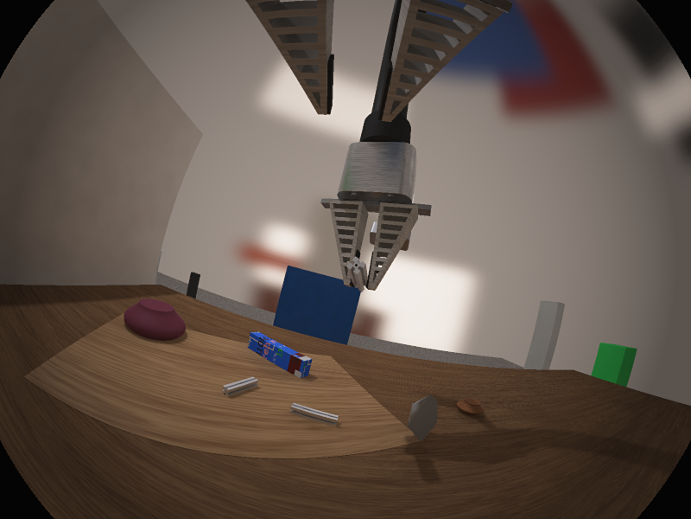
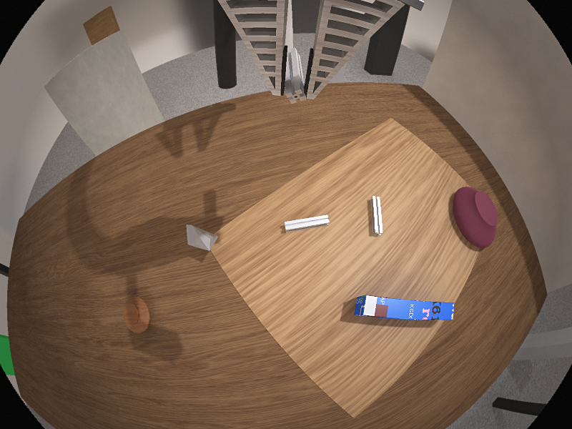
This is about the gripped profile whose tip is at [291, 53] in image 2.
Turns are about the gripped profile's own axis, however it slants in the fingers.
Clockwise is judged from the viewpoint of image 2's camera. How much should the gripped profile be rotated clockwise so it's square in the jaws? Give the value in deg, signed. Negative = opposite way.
27.2
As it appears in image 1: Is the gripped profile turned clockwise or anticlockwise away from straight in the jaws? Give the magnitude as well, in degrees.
27.2° clockwise
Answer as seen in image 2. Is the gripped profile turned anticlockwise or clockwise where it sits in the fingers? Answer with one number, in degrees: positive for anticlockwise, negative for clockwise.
27.2
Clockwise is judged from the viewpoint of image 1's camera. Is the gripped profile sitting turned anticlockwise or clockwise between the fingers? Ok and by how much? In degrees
27.2° clockwise
